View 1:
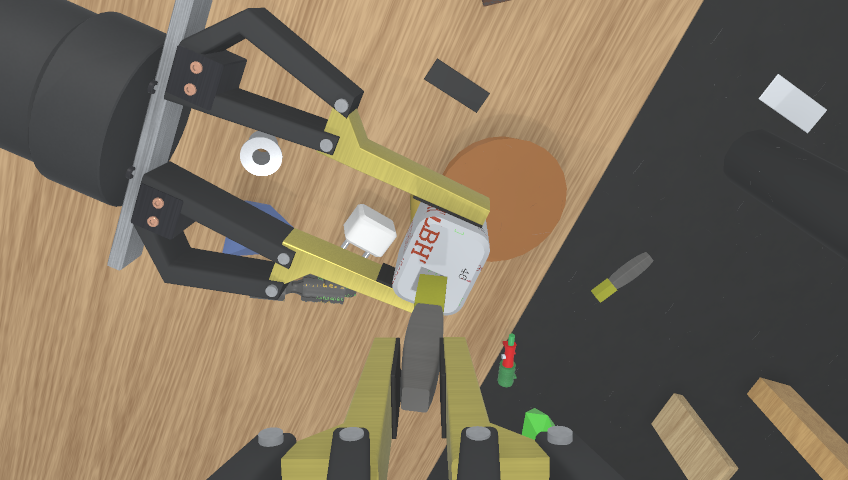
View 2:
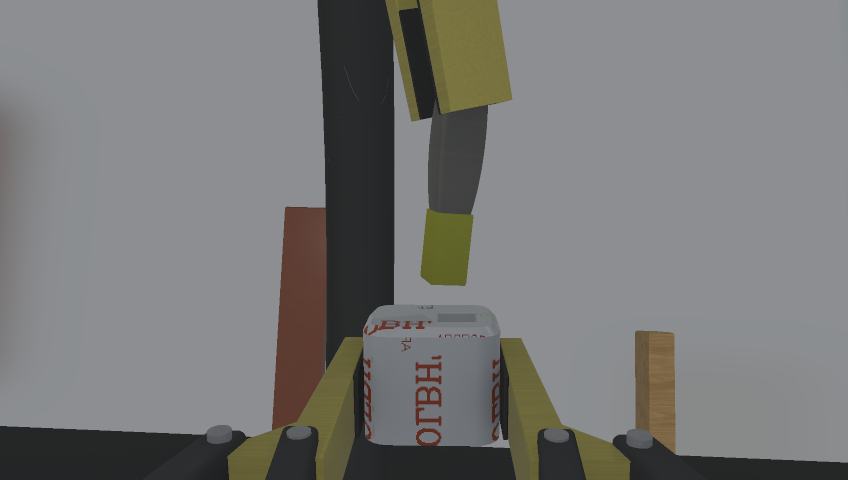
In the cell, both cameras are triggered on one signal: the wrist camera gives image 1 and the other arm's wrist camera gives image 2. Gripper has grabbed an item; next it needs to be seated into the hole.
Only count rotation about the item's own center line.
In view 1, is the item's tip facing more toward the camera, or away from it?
Away
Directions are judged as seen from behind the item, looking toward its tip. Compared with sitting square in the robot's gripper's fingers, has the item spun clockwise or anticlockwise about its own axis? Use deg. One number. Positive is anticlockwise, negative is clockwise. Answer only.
-4.9
